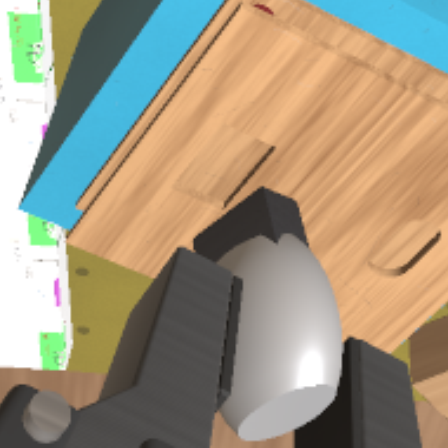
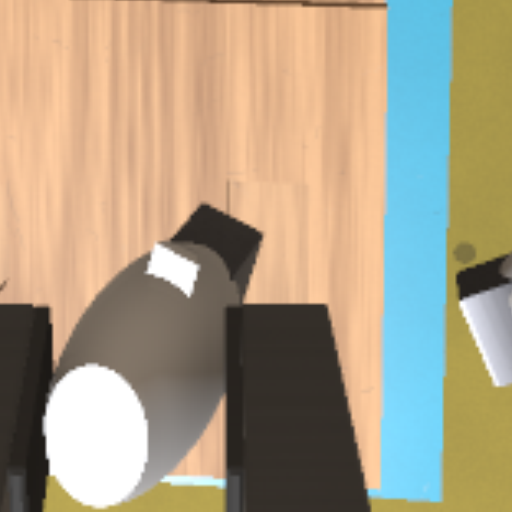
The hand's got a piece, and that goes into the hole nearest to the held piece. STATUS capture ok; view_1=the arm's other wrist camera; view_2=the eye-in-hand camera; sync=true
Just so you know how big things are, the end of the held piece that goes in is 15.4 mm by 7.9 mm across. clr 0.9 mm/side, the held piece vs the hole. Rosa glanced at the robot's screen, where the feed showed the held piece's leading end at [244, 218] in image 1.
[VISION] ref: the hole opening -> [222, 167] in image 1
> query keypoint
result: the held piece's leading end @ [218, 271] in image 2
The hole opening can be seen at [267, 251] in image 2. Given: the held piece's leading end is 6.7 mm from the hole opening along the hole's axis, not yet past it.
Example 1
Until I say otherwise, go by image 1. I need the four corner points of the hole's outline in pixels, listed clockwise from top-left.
[222, 122], [276, 147], [222, 210], [170, 187]

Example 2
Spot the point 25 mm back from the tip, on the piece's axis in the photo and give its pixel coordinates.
[279, 379]

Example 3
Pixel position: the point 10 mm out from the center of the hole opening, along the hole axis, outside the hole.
[215, 218]

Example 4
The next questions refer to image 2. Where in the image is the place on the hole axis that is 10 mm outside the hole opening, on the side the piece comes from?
[262, 299]

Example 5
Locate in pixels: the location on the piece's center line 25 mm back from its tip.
[117, 406]

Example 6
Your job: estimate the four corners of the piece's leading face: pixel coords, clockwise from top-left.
[205, 202], [264, 233], [231, 340], [174, 308]

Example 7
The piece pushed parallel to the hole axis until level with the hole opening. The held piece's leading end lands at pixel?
[223, 240]

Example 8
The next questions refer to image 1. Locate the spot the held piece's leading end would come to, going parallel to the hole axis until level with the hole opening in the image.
[247, 184]

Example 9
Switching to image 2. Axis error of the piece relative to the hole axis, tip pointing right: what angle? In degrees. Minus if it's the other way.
18

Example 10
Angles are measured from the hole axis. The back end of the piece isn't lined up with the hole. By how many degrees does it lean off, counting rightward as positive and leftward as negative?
-18°

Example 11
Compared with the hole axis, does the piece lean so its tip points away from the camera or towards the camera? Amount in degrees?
towards, 4°

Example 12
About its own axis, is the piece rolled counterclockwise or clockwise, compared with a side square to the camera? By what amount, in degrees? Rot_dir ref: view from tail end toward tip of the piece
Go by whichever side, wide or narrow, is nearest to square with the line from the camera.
counterclockwise, 17°

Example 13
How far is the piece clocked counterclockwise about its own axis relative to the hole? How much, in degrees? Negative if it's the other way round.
-16

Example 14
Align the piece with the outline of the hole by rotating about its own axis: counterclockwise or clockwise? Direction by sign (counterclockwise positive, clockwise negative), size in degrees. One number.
16

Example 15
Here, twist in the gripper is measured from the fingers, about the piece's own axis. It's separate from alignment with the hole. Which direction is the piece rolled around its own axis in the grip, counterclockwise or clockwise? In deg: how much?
clockwise, 16°

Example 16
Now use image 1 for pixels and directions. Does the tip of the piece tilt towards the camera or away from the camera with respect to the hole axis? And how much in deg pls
towards, 7°

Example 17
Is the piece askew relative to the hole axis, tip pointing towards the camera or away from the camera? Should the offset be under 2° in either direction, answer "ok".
towards

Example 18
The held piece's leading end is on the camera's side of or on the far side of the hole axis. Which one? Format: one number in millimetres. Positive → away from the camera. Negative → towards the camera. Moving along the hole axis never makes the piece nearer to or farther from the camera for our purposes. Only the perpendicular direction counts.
3.2

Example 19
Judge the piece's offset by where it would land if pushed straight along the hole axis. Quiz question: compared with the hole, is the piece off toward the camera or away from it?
Away from it
